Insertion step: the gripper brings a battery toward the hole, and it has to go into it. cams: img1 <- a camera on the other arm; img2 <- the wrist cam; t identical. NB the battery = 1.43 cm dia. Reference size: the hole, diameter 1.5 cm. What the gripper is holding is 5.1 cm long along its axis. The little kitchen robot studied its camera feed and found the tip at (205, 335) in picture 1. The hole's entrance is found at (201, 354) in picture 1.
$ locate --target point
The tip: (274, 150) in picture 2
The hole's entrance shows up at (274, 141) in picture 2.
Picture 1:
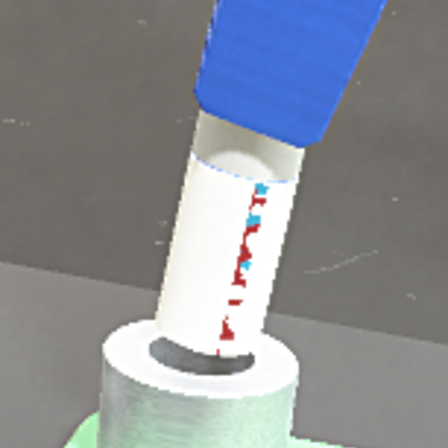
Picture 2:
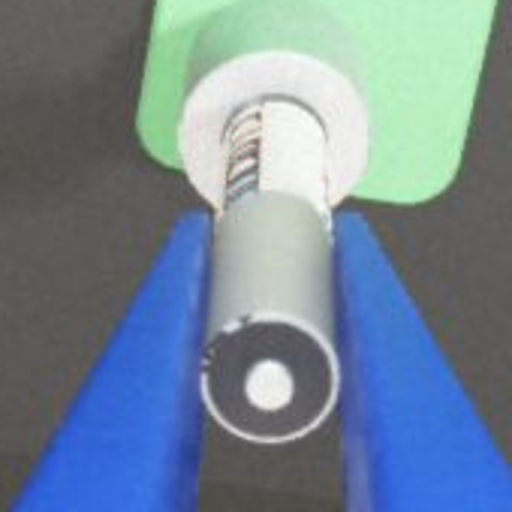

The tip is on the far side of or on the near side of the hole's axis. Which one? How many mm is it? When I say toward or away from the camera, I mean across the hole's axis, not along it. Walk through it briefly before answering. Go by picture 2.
Picture 2: tip at (274, 150), hole at (274, 141)
Picture 1: tip at (205, 335), hole at (201, 354)
Let g be the gap along the axis, d the offset away from picture 2's camera, and s the offset to the right in picture 2
s ≈ 0.1 mm
In picture 2 it looks 1.2 mm out along the axis: 0.53 g + 0.85 d = 1.2
In picture 1 it looks 2.6 mm out along the axis: 0.93 g + 0.01 d - 0.37 s = 2.6
Solving: g = 2.8 mm, d = -0.4 mm
Answer: Near side, 0.4 mm
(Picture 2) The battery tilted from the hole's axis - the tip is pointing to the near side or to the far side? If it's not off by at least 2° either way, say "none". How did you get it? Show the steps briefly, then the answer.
If it were straight, the battery would be seen about 33° from end-on
It's seen about 26° from end-on
Its back end leans 33 - 26 = 7° to the near side, so its tip points to the far side
Answer: Far side
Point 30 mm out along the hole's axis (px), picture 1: (224, 136)
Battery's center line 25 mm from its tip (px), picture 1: (246, 157)
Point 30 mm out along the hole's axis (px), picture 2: (273, 284)
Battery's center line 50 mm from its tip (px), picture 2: (269, 380)
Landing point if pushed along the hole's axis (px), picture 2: (274, 139)
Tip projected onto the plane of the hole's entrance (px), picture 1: (203, 354)
